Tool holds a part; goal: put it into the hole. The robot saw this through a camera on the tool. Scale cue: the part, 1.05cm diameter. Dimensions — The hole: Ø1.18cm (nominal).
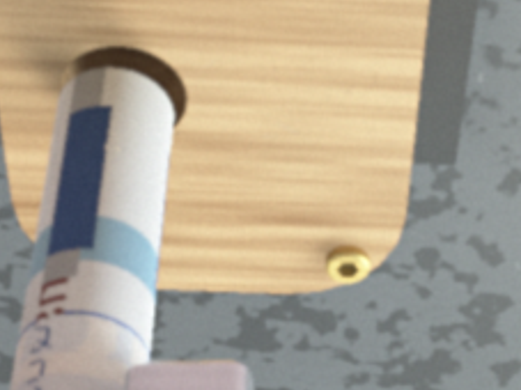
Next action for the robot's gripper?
Shift the part 0.6 mm to the right. Then guide it straight in.

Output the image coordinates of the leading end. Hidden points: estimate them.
[116, 109]

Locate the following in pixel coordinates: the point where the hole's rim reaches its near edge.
[130, 46]

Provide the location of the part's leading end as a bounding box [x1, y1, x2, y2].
[60, 66, 171, 150]

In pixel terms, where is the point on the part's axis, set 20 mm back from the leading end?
[94, 269]

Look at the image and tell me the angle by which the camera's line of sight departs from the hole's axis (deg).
42°

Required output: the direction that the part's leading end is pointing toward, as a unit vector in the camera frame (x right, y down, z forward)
[-0.01, -0.79, 0.62]

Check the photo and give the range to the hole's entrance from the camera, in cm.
15.8 cm

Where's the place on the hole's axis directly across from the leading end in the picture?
[121, 111]

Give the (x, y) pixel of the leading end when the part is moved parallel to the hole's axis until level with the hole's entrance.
[118, 93]
